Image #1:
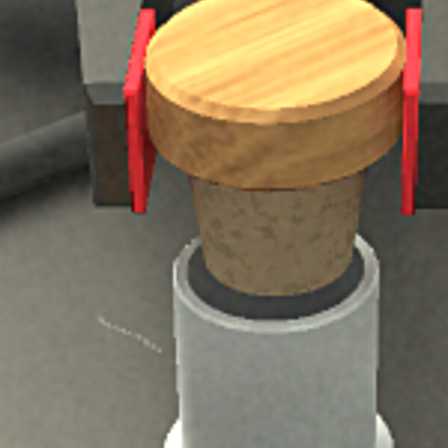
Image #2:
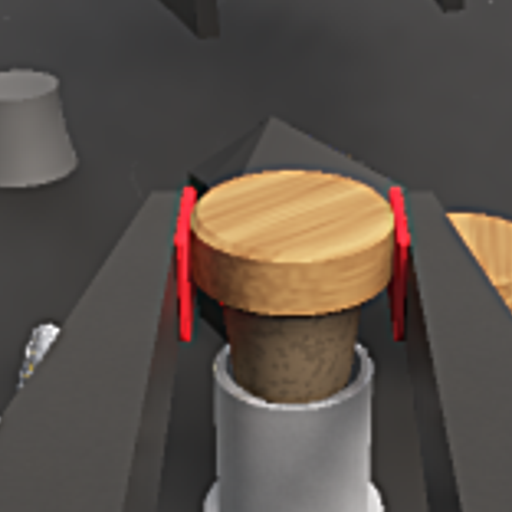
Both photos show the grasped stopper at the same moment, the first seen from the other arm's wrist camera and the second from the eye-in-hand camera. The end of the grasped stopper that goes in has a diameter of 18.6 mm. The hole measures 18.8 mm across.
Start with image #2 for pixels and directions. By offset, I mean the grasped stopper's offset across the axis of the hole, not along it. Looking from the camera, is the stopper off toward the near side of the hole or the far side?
Near side
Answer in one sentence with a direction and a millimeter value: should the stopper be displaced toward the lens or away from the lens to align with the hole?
It should be displaced 2.6 mm away from the lens.
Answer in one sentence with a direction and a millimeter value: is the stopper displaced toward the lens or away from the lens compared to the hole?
It is displaced 2.6 mm toward the lens.
